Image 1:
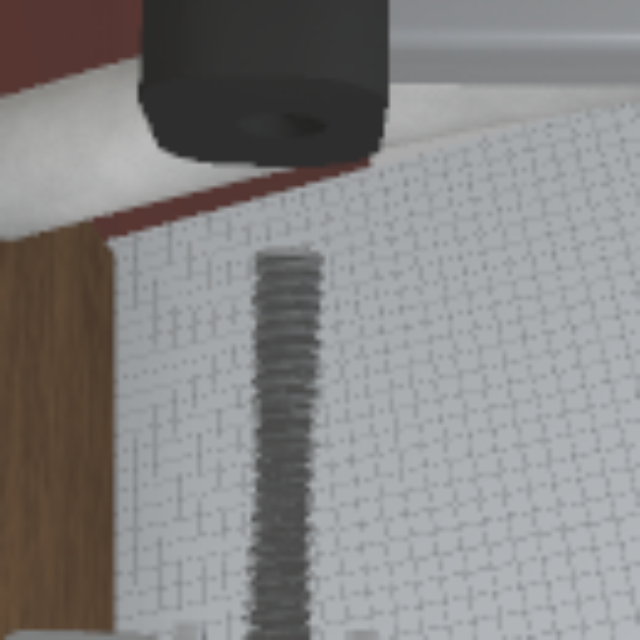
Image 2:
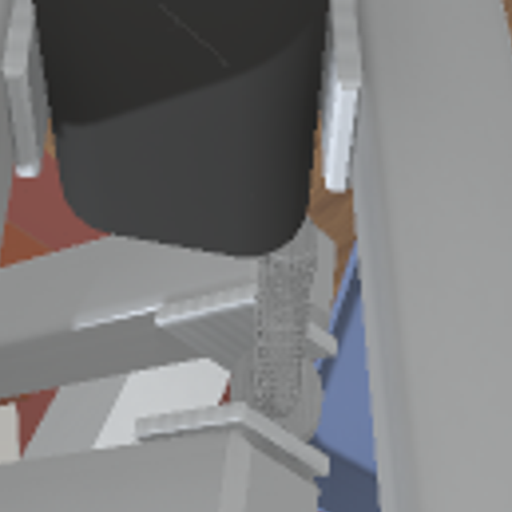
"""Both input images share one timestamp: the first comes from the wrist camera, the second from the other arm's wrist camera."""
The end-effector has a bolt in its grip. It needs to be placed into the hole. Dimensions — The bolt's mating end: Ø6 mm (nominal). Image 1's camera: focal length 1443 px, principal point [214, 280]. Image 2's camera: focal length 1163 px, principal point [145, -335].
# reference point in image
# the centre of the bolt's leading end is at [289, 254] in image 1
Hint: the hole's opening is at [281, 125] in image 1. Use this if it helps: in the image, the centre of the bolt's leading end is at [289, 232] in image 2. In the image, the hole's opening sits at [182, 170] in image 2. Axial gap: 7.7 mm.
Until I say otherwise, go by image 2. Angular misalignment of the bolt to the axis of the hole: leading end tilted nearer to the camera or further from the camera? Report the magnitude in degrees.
0 degrees
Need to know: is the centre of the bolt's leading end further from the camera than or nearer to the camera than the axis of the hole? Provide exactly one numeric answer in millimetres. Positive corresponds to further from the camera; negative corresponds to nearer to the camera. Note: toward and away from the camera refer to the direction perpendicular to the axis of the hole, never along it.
-2
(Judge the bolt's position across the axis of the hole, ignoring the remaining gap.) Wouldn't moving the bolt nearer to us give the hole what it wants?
No
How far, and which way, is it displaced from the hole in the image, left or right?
11 mm right
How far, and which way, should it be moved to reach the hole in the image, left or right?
11 mm left
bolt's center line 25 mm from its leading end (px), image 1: [280, 568]
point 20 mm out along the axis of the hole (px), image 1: [274, 395]
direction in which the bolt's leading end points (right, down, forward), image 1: [0.03, -0.99, 0.16]
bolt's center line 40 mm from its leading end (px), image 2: [276, 391]
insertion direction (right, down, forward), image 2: [-0.03, -0.79, -0.61]
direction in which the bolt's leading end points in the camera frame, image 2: [-0.04, -0.79, -0.61]
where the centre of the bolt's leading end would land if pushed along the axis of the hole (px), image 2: [292, 194]
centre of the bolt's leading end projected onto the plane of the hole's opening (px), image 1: [291, 161]
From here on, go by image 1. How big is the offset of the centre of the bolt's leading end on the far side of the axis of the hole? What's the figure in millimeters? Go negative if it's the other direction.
11
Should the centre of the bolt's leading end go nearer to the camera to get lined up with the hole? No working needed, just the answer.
yes
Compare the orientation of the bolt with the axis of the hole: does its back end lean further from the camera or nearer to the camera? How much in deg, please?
0 degrees
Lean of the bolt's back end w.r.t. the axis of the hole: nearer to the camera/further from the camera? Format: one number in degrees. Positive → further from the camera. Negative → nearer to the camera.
0
